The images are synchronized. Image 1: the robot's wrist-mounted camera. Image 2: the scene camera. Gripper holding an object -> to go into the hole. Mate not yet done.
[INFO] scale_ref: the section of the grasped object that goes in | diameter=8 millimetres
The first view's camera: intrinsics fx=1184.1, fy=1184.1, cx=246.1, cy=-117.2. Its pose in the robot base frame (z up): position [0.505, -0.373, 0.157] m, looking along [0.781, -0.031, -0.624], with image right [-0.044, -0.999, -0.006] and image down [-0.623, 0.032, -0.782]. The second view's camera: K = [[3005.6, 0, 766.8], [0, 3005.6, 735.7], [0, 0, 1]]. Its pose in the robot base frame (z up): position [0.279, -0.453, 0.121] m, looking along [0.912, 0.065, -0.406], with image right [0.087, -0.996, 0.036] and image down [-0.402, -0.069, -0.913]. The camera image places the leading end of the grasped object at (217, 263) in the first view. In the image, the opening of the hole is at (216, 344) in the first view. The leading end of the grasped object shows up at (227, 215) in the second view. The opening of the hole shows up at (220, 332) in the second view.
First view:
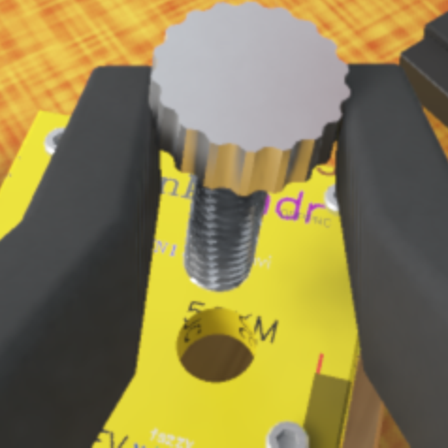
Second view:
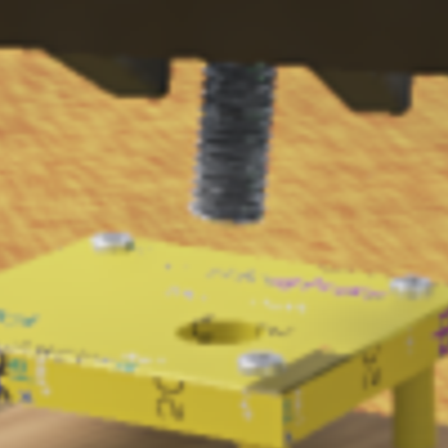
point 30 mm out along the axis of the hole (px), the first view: (210, 183)
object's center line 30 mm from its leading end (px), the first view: (249, 83)
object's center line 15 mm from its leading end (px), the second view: (239, 74)
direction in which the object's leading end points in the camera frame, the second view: [-0.16, 0.90, 0.41]
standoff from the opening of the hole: 11.8 mm
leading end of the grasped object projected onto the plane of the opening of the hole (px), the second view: (231, 324)
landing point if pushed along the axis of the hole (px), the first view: (219, 320)

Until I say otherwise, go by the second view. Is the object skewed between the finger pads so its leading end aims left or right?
left

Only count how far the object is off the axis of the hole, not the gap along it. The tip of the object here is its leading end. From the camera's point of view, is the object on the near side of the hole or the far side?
The far side.

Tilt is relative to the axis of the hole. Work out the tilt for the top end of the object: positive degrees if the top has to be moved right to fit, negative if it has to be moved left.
-7°

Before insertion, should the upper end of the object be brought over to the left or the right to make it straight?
left

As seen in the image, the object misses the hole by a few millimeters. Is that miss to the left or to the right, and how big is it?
To the right, 1.2 mm

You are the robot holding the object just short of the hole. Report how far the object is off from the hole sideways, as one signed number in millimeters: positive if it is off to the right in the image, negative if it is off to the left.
+1.2 mm

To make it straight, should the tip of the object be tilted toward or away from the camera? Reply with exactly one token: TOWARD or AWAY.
TOWARD
